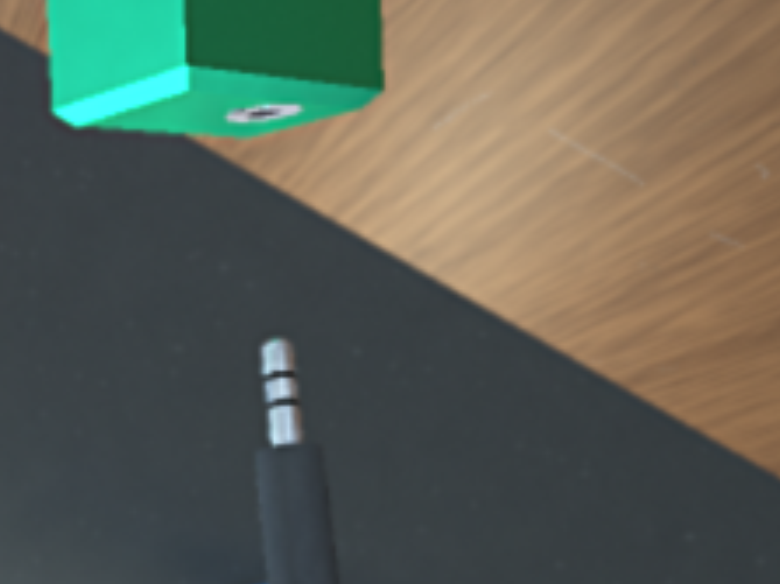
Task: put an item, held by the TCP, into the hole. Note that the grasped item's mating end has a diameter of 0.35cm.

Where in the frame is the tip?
(276, 343)
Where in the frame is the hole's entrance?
(263, 113)
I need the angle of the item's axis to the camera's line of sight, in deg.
69
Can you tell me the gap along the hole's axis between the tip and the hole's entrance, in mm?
28
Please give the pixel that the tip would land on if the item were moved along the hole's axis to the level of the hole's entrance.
(267, 109)
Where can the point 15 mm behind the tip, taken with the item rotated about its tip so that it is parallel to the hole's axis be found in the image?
(281, 464)
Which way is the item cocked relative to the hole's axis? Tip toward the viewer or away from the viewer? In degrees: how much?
21 deg away
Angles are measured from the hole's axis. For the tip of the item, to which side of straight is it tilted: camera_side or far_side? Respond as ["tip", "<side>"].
["tip", "far_side"]
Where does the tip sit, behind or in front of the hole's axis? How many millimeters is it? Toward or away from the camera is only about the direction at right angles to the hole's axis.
Unclear from this view: probably between 8 mm in front and 2 mm behind. A closer look or another angle would help.
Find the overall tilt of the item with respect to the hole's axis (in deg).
21
